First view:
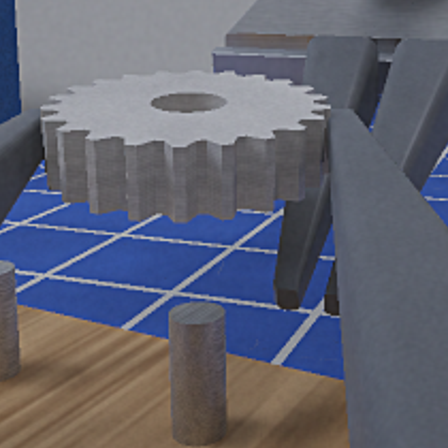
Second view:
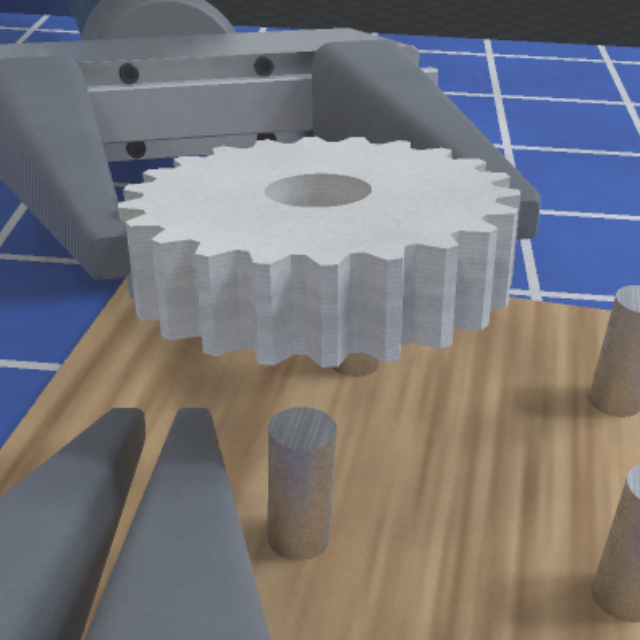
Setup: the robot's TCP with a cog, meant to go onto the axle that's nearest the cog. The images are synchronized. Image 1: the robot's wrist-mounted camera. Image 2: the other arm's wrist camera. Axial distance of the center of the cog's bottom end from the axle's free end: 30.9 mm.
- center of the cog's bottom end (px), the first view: (190, 166)
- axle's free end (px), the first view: (196, 312)
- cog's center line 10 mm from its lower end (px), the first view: (189, 120)
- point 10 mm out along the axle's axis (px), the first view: (195, 267)
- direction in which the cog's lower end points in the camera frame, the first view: [-0.02, 0.96, 0.29]
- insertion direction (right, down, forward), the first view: [0.00, 0.99, 0.17]
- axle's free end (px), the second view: (302, 427)
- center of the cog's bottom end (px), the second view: (319, 278)
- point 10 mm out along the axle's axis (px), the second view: (304, 381)
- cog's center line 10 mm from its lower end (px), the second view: (318, 215)
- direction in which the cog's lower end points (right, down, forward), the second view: [0.02, 0.85, 0.53]
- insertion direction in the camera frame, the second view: [-0.02, 0.78, 0.63]
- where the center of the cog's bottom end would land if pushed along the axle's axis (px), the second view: (311, 436)
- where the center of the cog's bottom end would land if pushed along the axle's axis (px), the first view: (193, 307)
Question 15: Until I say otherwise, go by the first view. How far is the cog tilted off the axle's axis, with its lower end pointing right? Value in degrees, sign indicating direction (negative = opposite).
0
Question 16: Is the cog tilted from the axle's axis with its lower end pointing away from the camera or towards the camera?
away
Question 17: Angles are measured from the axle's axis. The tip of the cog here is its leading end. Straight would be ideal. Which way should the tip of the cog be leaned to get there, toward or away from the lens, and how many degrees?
Toward the lens, 8°
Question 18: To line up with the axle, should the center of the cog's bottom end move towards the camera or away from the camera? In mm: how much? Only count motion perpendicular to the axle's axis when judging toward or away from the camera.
towards, 3 mm
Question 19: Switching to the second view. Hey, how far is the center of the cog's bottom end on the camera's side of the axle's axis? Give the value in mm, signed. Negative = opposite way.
2
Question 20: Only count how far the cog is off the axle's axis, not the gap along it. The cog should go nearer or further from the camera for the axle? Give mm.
Further, 2 mm.
